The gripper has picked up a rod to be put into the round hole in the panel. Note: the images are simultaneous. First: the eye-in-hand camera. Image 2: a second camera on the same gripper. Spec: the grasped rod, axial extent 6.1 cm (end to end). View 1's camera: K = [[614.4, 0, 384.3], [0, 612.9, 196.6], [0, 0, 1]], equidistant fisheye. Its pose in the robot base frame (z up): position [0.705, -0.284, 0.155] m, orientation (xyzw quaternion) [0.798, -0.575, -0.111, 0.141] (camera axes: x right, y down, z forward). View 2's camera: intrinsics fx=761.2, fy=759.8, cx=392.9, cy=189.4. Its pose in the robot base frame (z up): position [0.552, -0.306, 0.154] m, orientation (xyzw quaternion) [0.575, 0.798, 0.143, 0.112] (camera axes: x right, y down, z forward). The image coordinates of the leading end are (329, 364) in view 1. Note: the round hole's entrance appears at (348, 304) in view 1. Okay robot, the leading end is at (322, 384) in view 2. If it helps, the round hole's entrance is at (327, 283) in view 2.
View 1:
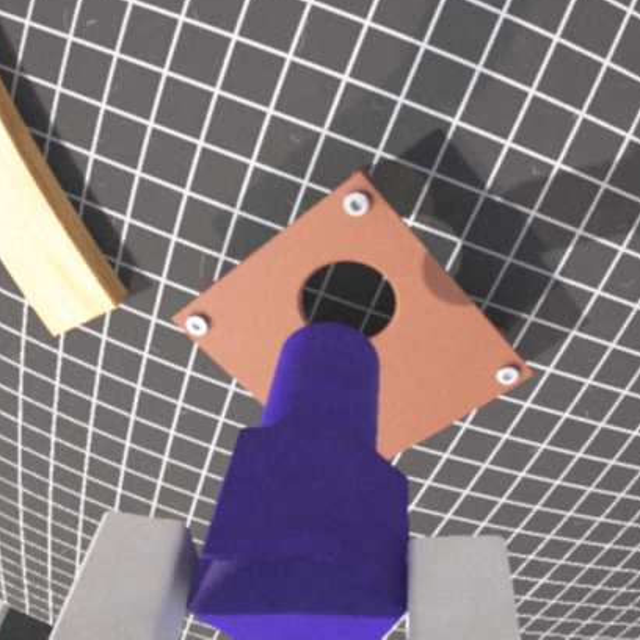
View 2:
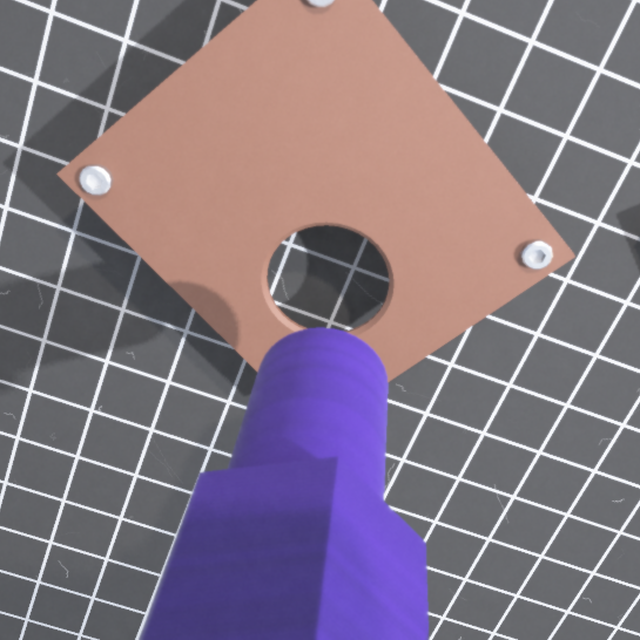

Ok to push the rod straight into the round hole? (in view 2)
No. Shift the rod 2.5 mm to the left and 2.4 mm nearer to the camera. Then slide it straight in.
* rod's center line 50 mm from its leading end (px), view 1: (300, 555)
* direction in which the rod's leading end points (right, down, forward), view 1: [0.01, -0.35, 0.94]
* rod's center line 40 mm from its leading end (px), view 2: (287, 591)
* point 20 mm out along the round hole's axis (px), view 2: (316, 337)
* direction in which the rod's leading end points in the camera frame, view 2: [0.02, -0.36, 0.93]
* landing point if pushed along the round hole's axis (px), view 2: (337, 295)
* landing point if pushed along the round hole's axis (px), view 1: (340, 295)
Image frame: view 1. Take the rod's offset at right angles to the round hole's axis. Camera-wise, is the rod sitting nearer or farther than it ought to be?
nearer
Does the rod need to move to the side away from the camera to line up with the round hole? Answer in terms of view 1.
Yes
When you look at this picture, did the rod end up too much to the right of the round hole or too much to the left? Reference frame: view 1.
left
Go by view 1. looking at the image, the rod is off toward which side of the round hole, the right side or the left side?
the left side
